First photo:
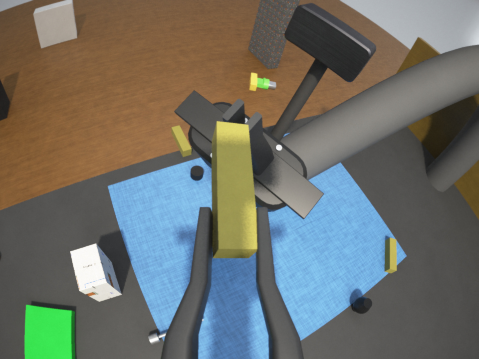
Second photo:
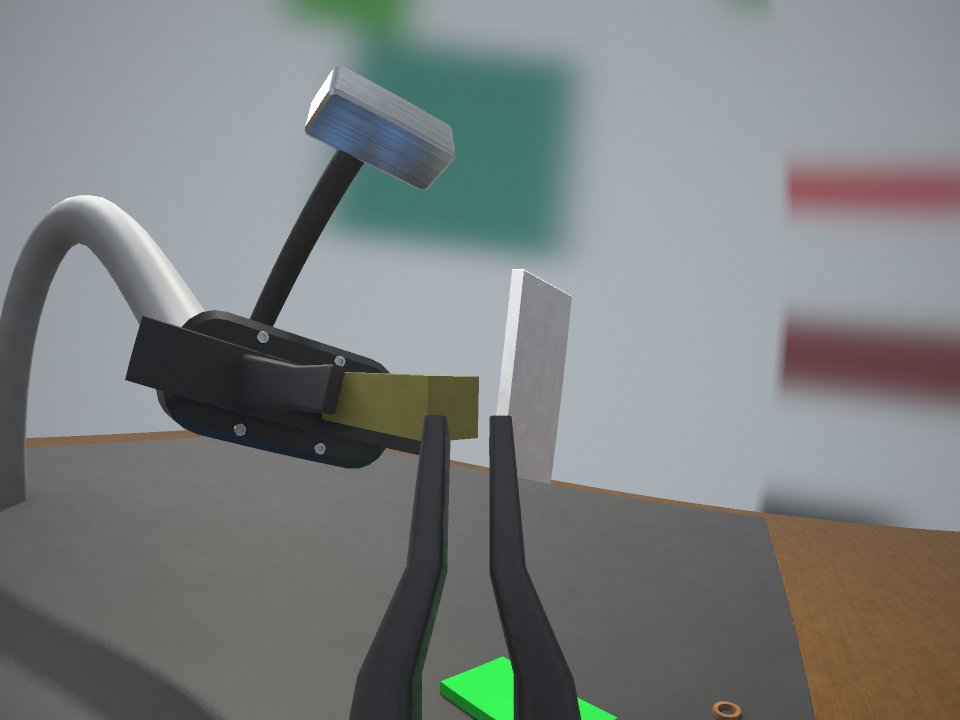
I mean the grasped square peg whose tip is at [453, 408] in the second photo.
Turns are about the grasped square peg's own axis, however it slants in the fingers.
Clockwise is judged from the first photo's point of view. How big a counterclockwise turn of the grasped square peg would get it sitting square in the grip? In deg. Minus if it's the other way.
14
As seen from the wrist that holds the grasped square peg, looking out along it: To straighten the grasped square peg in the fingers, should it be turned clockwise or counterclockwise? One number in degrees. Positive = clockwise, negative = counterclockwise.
-14
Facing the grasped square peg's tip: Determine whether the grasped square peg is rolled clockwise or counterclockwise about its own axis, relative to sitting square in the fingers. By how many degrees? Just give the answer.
Counterclockwise, 14°
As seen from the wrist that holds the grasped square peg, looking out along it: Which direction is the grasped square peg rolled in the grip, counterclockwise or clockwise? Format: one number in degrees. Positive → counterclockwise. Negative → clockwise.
-14
